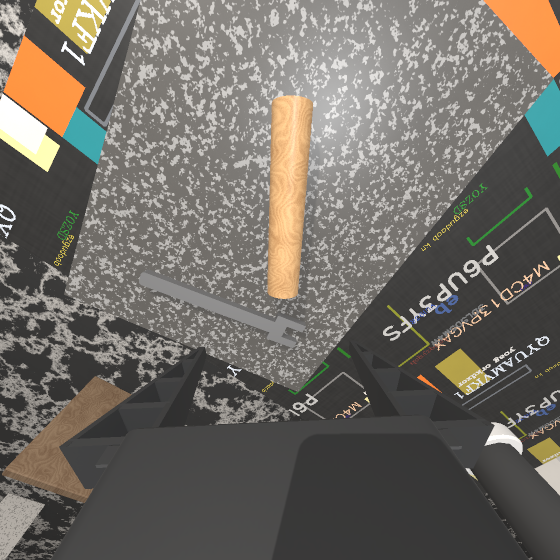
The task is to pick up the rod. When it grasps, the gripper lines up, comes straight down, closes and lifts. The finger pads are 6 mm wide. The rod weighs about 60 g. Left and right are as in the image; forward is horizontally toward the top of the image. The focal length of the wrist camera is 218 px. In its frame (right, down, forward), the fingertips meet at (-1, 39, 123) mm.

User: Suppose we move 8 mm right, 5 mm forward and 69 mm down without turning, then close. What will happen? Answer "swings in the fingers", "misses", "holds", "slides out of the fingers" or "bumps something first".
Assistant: misses
